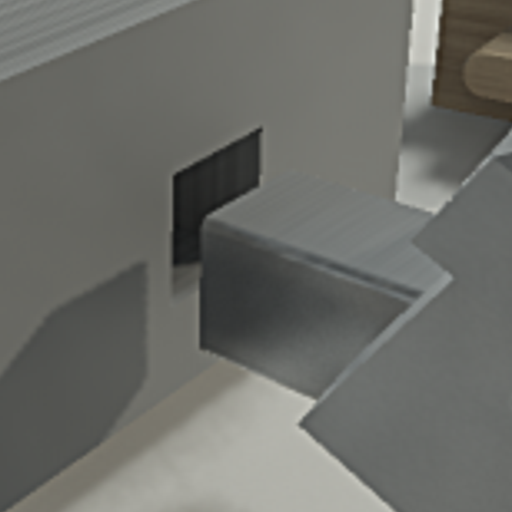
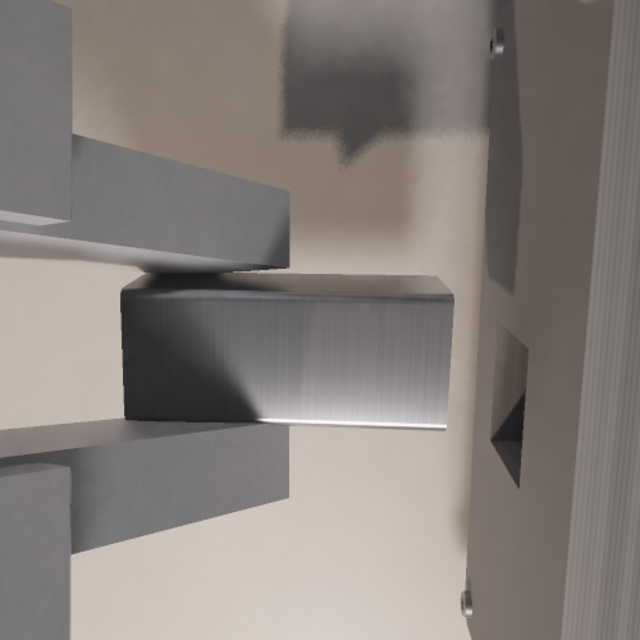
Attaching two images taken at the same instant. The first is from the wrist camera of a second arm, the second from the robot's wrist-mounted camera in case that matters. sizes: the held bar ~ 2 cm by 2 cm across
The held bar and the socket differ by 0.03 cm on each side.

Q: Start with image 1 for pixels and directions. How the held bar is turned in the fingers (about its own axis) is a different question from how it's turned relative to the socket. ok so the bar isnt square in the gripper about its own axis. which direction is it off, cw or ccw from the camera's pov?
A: cw
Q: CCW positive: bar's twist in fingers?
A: -13.2°
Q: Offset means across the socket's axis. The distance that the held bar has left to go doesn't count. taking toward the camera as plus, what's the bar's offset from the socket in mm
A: +6.3 mm
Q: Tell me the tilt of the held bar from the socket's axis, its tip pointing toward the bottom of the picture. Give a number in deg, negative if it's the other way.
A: -0.5
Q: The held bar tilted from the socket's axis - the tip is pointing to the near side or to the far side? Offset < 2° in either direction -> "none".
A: none
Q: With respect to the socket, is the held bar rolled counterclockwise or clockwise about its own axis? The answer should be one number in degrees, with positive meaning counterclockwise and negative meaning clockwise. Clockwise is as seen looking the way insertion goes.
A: -0.3
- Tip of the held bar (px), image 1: (247, 259)
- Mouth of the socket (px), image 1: (217, 216)
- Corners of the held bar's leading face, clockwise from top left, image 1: (201, 218), (294, 166), (287, 295), (198, 354)
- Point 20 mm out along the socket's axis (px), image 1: (345, 259)
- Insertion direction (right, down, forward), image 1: [-0.68, -0.28, 0.68]
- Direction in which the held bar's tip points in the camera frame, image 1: [-0.67, -0.28, 0.68]
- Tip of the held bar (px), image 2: (440, 349)
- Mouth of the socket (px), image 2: (507, 399)
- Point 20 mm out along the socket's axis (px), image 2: (374, 397)
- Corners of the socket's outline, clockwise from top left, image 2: (497, 320), (528, 349), (519, 489), (490, 440)
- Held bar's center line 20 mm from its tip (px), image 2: (307, 346)
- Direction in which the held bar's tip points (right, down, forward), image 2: [0.99, 0.02, -0.10]
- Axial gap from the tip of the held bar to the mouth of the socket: 1.02 cm
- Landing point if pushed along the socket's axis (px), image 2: (510, 350)
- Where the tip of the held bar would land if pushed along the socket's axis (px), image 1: (183, 237)
